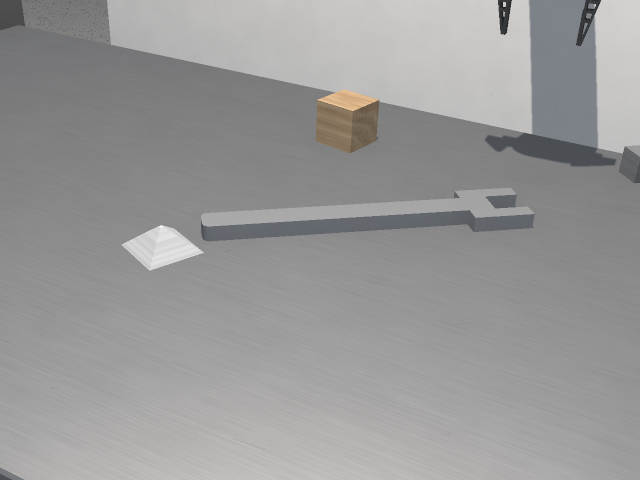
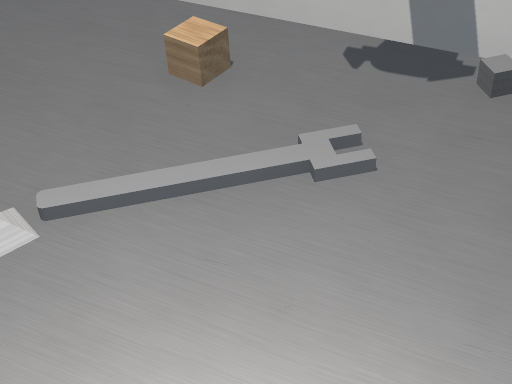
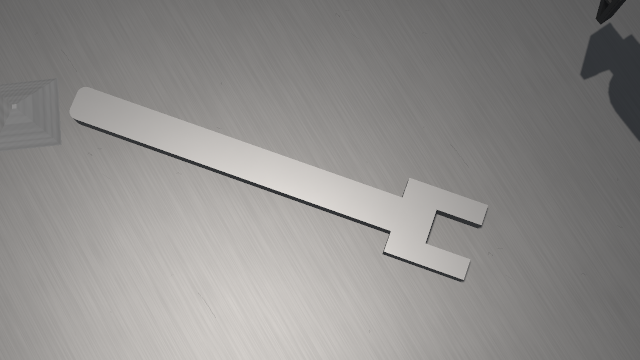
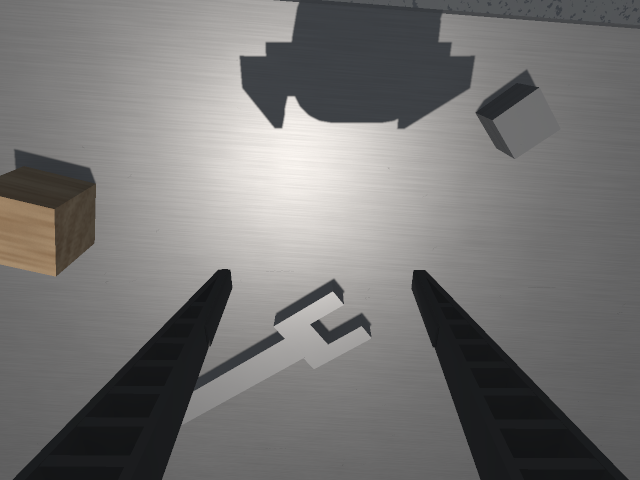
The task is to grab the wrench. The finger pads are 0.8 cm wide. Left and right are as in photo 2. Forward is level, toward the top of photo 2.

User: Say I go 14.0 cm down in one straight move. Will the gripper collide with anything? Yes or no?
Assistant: Yes
